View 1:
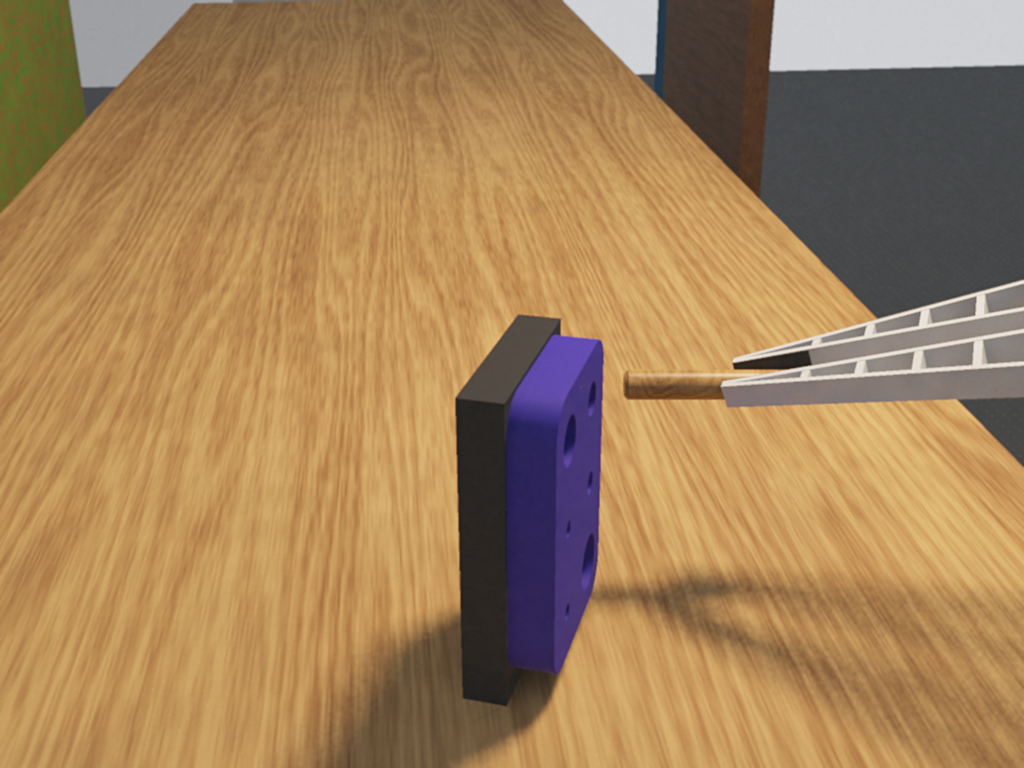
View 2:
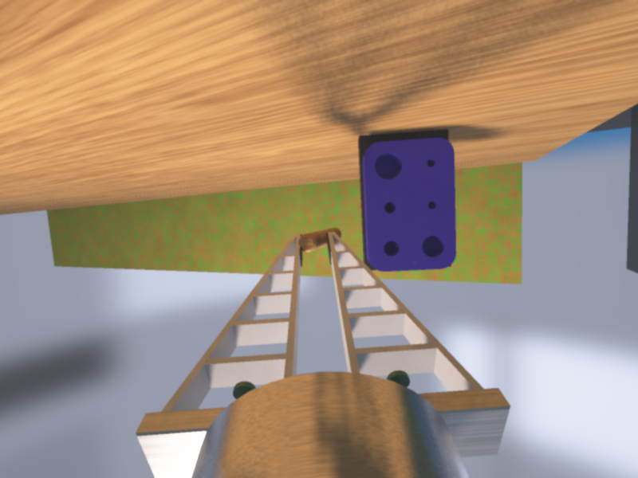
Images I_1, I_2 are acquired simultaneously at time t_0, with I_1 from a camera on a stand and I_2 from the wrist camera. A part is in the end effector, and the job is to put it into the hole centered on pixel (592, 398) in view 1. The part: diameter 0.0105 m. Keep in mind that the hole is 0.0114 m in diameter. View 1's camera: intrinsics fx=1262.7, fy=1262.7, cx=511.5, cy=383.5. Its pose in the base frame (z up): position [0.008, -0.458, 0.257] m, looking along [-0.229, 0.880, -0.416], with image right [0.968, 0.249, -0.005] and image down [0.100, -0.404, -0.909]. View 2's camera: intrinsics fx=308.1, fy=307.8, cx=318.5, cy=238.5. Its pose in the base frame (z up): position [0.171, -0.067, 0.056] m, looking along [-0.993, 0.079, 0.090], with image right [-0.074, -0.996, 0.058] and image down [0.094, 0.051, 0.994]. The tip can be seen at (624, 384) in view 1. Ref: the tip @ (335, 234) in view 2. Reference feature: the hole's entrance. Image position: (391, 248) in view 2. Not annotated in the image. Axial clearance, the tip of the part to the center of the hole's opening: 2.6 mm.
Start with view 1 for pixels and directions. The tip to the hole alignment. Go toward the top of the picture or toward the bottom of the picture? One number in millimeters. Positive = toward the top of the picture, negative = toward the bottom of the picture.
-5.8
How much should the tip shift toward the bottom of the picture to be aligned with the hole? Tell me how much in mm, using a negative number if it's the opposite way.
5.8
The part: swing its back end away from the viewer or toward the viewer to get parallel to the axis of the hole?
Toward
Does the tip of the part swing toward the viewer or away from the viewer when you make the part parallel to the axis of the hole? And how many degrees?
Away, 15°
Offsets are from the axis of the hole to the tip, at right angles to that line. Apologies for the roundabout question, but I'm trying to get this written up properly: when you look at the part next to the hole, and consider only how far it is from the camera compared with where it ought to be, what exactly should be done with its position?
Move it closer to the camera
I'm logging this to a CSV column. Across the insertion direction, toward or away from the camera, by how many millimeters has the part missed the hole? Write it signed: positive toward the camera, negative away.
-42.8
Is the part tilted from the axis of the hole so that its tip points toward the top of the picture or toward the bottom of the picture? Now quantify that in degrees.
Down, 6°
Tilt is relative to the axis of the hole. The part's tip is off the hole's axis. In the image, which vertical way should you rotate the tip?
Up
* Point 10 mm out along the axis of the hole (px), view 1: (623, 402)
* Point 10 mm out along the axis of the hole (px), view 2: (394, 250)
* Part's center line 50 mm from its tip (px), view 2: (311, 241)
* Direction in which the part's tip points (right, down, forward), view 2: [0.32, -0.10, 0.94]
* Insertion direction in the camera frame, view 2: [0.05, -0.09, 0.99]
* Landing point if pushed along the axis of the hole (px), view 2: (335, 234)
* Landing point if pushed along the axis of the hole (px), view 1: (616, 383)
